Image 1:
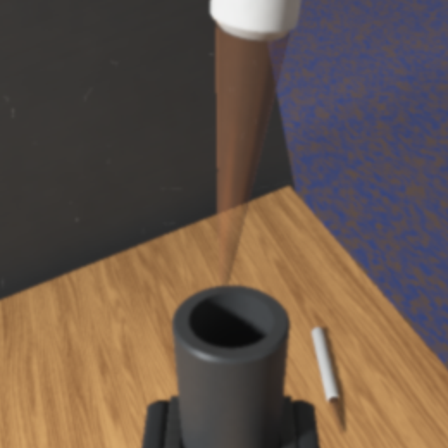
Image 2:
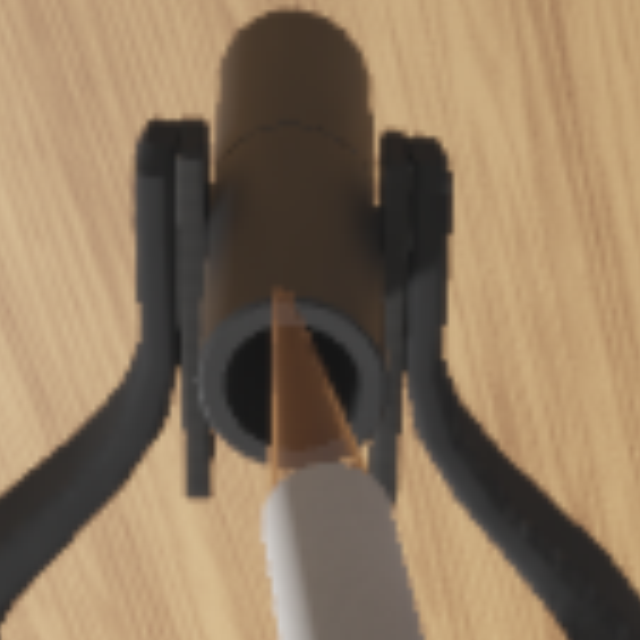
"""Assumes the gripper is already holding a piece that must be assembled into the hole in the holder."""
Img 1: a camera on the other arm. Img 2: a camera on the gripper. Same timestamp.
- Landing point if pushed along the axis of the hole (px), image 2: [281, 295]
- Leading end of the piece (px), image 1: [224, 280]
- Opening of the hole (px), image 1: [231, 319]
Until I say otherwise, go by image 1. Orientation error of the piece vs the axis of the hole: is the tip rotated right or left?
Left
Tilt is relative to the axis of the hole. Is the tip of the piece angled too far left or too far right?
Too far left
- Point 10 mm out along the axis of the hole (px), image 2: [292, 458]
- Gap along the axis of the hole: 0.2 mm
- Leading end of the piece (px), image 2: [281, 297]
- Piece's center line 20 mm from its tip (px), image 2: [310, 436]
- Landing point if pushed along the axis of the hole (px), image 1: [224, 282]
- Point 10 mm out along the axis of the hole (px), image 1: [231, 249]
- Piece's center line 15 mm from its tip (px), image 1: [236, 171]
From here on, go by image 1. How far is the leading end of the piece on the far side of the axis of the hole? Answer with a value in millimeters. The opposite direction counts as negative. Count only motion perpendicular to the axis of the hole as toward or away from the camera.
7.4
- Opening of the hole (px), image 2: [293, 388]
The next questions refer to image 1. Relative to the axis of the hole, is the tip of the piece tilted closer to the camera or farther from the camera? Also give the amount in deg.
1° closer
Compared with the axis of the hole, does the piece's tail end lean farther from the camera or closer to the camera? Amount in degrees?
1° farther
